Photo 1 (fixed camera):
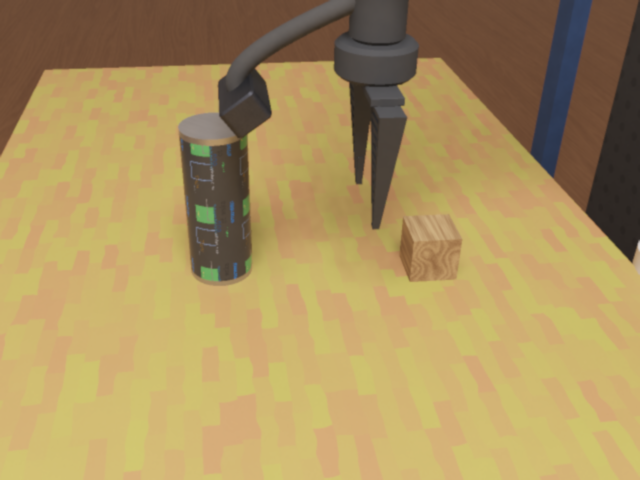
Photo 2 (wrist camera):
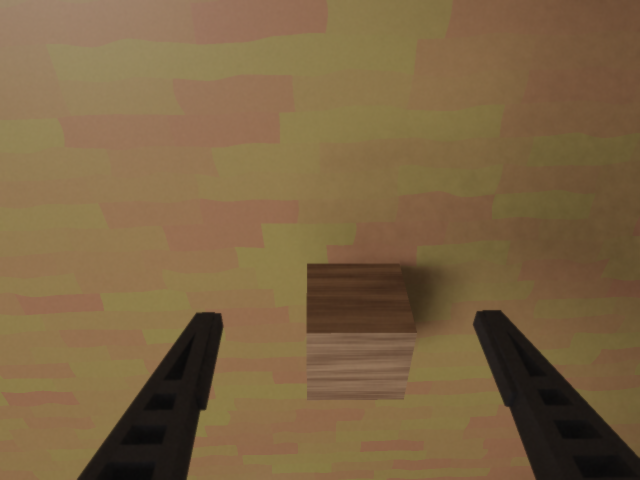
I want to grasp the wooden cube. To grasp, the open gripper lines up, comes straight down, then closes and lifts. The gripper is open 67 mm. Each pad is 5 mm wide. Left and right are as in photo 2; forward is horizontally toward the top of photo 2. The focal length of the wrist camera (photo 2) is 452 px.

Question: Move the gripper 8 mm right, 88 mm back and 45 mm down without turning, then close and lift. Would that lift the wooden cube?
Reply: No
